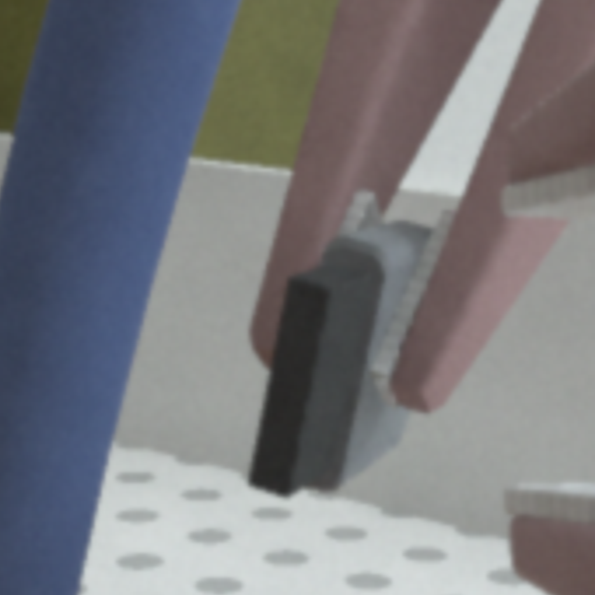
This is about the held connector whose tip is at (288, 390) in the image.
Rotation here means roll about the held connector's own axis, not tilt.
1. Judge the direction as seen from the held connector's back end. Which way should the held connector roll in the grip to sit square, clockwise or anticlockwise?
clockwise
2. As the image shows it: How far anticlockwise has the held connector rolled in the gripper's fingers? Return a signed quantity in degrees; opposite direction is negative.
-4
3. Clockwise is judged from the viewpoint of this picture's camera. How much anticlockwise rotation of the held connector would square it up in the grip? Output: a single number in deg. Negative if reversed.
4
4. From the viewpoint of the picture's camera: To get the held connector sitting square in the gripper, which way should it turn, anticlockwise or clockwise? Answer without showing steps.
anticlockwise
